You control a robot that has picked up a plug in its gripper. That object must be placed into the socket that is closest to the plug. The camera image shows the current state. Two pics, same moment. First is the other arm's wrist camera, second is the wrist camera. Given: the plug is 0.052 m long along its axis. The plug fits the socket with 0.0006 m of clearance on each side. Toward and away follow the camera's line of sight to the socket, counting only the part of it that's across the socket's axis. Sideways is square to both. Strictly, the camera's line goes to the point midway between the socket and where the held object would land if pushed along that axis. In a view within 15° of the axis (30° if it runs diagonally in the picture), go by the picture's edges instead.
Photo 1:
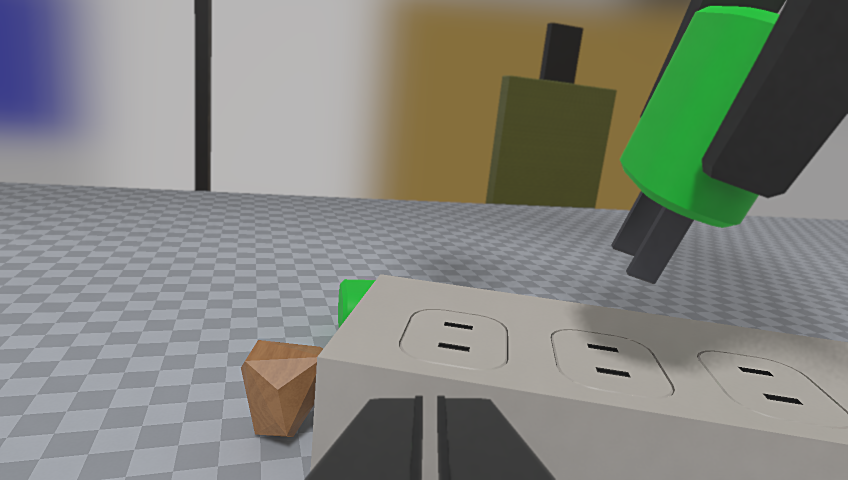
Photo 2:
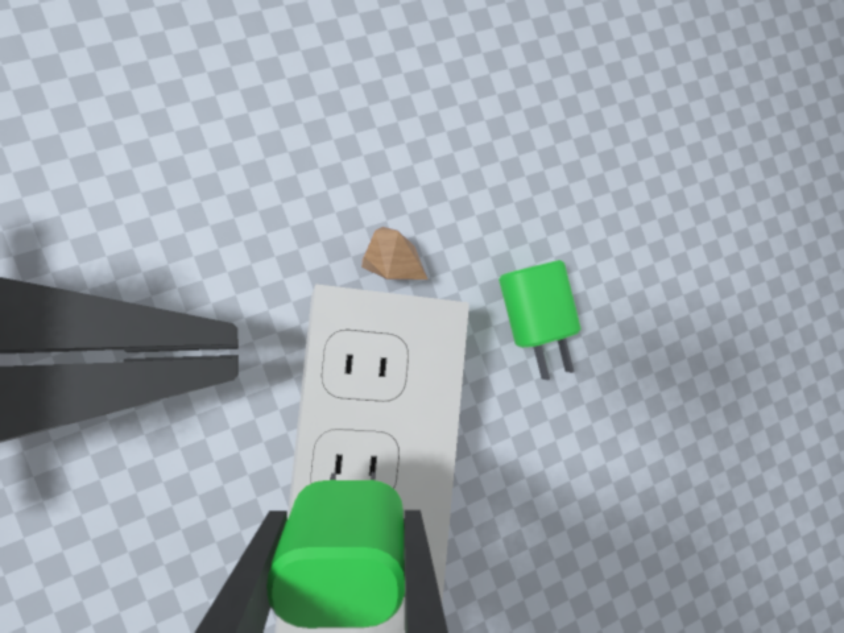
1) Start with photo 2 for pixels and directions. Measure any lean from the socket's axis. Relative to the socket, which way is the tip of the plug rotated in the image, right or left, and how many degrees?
Right, 11 degrees
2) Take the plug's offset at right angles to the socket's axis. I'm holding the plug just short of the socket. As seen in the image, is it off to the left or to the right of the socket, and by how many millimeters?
To the left, 3.6 mm
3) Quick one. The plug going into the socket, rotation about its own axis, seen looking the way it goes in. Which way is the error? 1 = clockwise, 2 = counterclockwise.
2
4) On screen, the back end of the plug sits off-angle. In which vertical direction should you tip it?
Up
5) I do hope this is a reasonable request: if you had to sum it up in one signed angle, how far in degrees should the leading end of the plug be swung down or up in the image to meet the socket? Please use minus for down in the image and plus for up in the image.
-13°
